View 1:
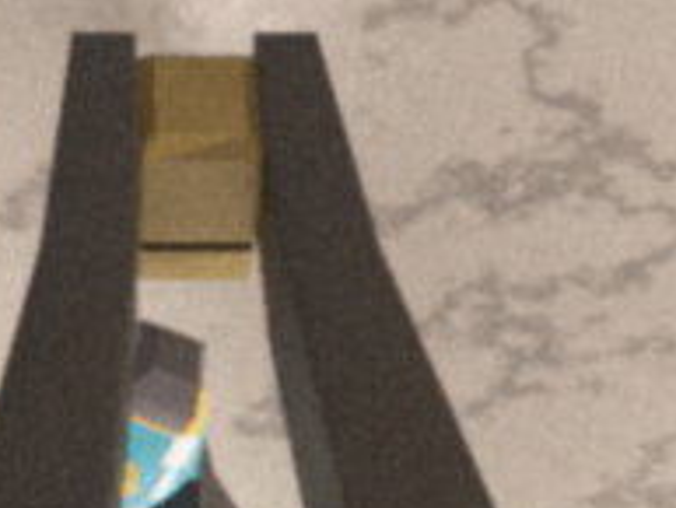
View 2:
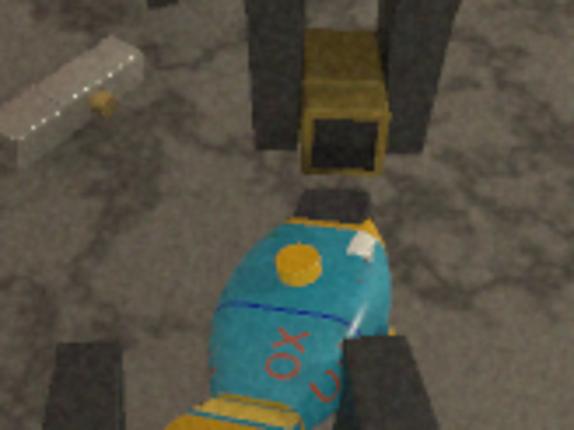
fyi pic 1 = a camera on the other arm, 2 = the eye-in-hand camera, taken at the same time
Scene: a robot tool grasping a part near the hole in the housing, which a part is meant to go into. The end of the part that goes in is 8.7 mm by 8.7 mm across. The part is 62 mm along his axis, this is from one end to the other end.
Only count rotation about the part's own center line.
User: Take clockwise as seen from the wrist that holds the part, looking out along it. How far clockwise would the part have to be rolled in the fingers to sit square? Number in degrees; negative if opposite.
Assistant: 11
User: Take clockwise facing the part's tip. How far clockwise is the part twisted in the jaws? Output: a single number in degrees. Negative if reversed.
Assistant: 11
